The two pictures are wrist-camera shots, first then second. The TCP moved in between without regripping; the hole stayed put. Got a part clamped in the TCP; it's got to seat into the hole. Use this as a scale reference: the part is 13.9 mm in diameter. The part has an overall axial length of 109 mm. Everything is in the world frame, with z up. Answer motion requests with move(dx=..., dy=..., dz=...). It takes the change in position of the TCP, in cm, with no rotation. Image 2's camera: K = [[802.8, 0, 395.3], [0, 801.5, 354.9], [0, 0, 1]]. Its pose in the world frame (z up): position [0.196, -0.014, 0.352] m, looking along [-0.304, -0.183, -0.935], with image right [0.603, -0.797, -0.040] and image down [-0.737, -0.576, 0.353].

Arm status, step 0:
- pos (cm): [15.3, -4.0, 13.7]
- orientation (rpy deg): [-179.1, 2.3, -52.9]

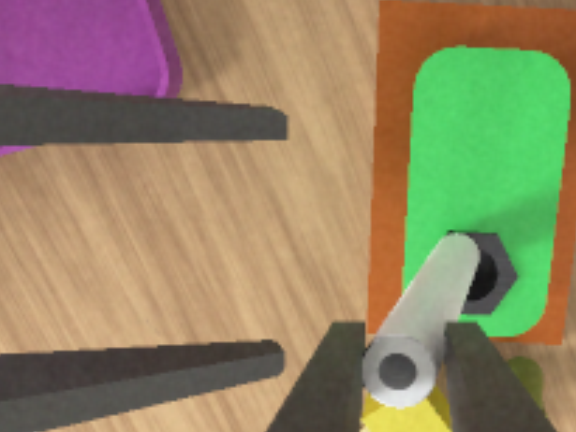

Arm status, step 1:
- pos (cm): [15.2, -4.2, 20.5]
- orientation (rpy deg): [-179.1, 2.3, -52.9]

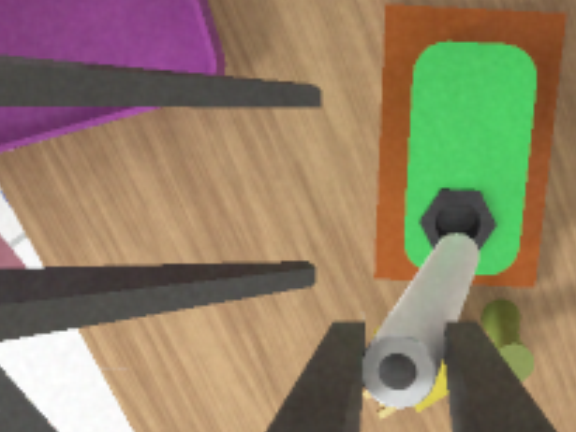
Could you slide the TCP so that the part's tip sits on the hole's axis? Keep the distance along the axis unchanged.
move(dx=-0.2, dy=-0.5, dz=0.0)

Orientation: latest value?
[-179.1, 2.3, -52.9]

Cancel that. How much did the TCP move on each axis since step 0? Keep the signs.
[-0.1, -0.2, 6.8]
